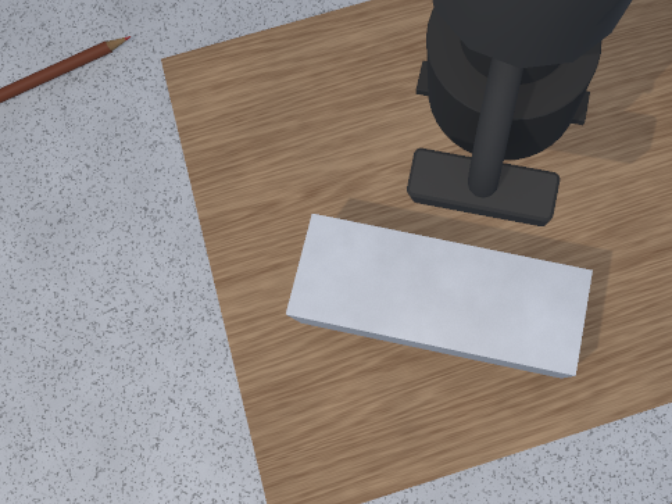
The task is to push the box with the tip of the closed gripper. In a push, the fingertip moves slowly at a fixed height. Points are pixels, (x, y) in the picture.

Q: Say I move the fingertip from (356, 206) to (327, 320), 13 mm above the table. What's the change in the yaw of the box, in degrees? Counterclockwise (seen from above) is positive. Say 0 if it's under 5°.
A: 32
